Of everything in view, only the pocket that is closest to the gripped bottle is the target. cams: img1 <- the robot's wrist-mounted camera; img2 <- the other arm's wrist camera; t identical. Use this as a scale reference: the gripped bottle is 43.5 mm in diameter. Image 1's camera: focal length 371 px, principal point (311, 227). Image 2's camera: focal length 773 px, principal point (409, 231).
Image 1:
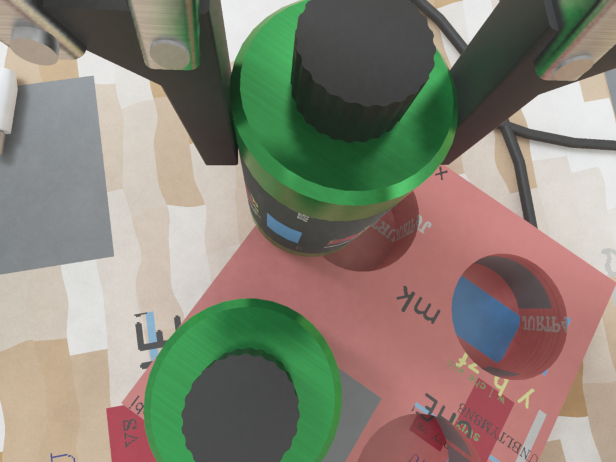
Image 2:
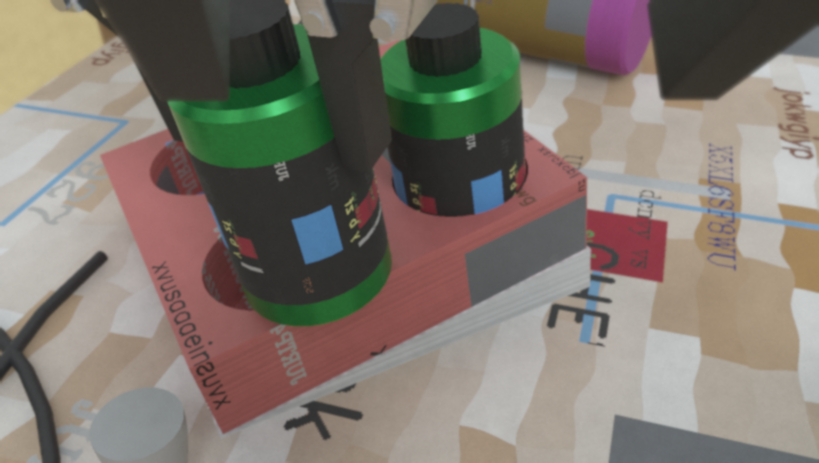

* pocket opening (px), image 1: (360, 210)
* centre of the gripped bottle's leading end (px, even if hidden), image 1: (309, 198)
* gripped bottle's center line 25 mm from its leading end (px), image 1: (318, 174)
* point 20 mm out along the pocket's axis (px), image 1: (375, 194)
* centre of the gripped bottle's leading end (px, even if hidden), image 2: (319, 274)
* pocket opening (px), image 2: (274, 256)
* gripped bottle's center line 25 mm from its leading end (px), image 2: (299, 209)
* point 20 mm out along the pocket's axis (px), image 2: (256, 206)
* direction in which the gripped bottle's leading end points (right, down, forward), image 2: [0.14, 0.75, 0.65]
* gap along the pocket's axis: 1.6 mm
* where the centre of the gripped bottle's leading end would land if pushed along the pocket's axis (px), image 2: (320, 278)
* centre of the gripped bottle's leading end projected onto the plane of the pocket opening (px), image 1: (308, 199)
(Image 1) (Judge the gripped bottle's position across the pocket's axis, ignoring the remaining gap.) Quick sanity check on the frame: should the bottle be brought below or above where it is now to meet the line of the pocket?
Below
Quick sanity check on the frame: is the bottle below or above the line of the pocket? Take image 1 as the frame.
Above
